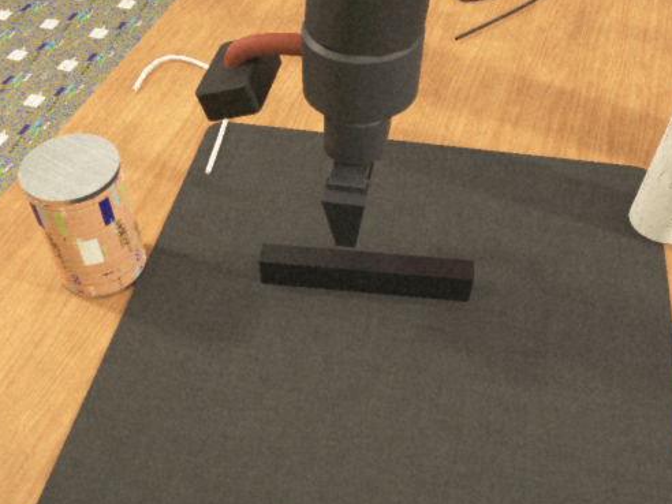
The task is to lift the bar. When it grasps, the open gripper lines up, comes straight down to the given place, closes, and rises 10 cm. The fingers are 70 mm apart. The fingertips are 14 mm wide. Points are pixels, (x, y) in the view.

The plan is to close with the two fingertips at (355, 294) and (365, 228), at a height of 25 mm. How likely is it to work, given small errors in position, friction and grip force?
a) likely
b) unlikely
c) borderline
c
